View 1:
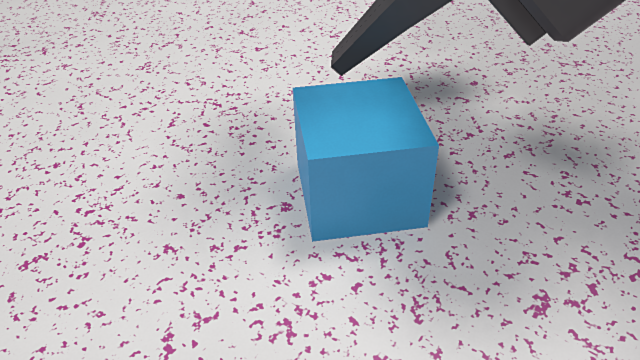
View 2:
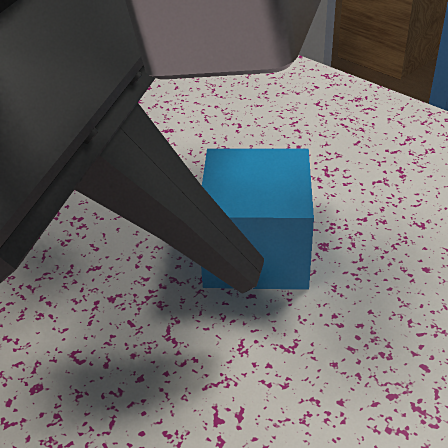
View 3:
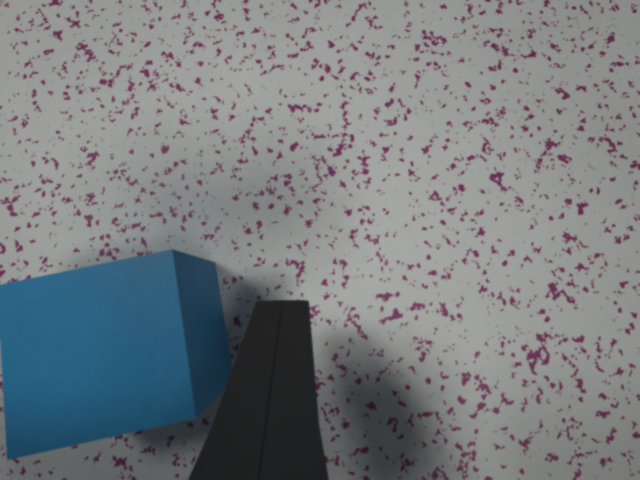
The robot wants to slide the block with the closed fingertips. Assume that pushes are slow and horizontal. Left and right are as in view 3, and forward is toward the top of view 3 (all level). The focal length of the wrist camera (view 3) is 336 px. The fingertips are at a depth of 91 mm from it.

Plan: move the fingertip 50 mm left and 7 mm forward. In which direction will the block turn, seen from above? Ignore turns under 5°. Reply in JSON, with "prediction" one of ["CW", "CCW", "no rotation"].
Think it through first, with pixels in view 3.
The push goes from [283, 306] to [100, 279].
In view 3, it goes mostly left.
The center of mass is at [133, 339]. Projected to the push's height, it's at [107, 346].
The push's line passes above the center of mass.
Pushing left, above the center of mass, turns it counterclockwise.
Answer: {"prediction": "CCW"}
